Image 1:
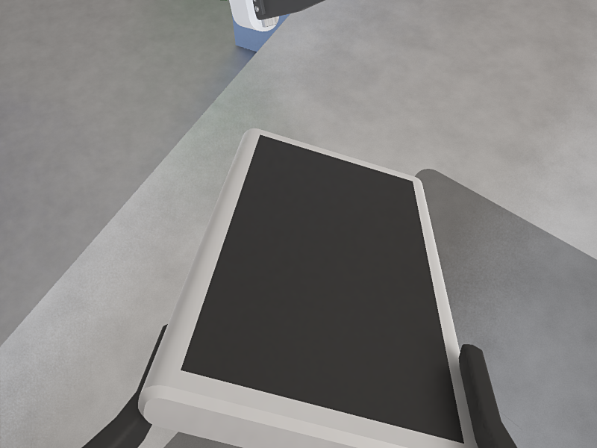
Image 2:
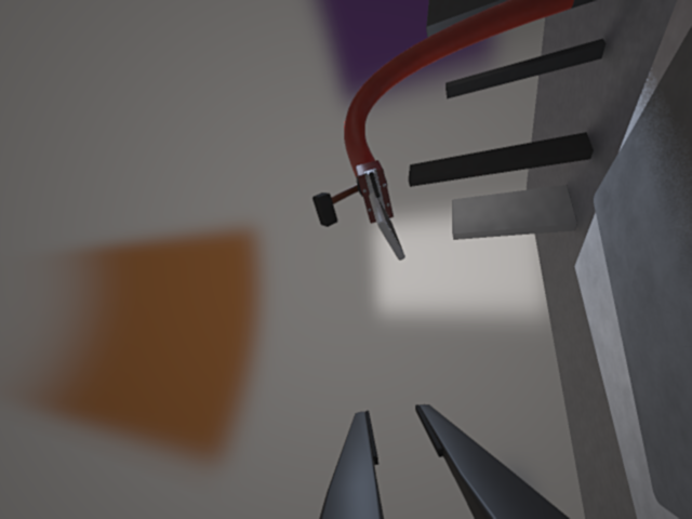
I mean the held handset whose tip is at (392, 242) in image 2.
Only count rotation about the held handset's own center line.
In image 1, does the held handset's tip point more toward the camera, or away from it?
Away
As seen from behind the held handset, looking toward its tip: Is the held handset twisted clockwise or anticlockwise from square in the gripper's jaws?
Clockwise
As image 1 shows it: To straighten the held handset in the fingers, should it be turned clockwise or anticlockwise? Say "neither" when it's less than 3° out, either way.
Anticlockwise
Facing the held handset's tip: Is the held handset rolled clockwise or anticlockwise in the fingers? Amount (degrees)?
15° anticlockwise
